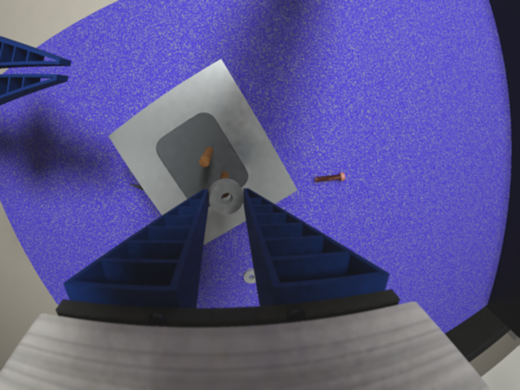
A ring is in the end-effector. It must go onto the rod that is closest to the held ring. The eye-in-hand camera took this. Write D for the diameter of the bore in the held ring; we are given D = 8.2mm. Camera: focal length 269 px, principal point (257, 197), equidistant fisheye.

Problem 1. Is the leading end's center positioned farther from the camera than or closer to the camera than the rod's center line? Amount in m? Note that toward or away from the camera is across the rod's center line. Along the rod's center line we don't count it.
0.0005 m closer
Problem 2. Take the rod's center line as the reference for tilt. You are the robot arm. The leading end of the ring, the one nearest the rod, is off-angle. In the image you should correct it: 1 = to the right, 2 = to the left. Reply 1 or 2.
1
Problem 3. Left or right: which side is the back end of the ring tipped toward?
Right
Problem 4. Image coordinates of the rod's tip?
(224, 192)
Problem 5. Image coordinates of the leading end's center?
(225, 194)
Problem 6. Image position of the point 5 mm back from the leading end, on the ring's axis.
(226, 197)
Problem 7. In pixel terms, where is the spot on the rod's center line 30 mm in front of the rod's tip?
(224, 207)
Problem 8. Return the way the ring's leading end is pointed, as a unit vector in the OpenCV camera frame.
[-0.27, -0.36, 0.89]
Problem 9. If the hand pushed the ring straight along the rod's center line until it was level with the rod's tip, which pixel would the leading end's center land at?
(225, 192)
